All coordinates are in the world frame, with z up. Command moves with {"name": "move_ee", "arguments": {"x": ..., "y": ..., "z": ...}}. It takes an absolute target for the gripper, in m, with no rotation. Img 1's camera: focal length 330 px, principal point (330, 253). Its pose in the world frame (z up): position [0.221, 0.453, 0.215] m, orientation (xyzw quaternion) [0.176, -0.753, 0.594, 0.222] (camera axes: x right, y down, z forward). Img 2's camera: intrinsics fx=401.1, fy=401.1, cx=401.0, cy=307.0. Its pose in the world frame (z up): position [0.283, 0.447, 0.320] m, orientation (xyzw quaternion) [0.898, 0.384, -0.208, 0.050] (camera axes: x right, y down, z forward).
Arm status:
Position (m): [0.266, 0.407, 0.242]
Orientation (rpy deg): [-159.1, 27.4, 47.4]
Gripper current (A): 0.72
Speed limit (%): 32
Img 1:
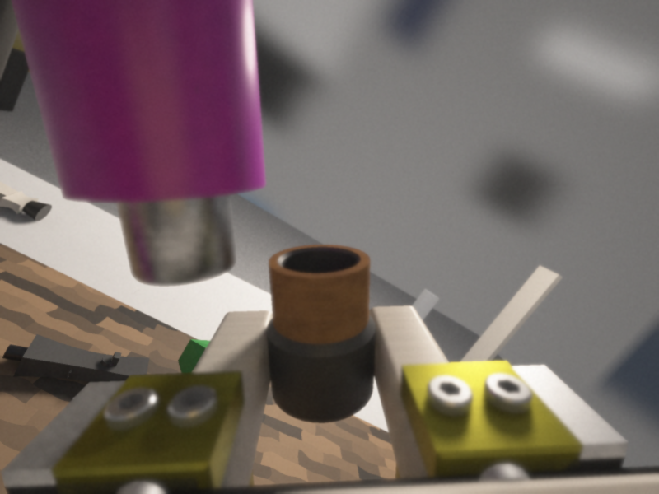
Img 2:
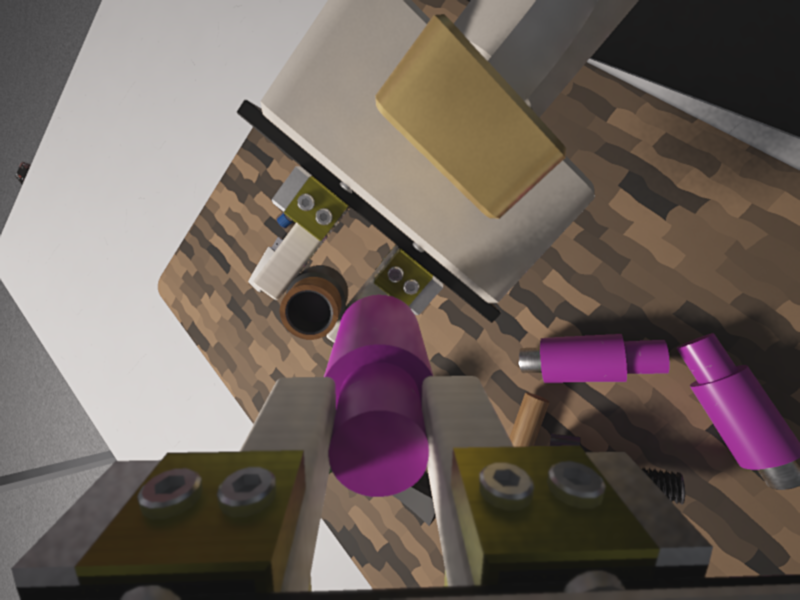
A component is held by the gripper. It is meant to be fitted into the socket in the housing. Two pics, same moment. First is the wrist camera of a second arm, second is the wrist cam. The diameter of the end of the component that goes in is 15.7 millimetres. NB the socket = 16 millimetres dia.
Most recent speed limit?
32%
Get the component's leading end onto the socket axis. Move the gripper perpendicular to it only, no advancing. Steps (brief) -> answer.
Now at [0.266, 0.407, 0.242]
Move by [-0.017, -0.015, 0.013]
x: 0.266 - 0.017 = 0.249
y: 0.407 - 0.015 = 0.392
z: 0.242 + 0.013 = 0.255
Final answer: {"name": "move_ee", "arguments": {"x": 0.249, "y": 0.392, "z": 0.255}}
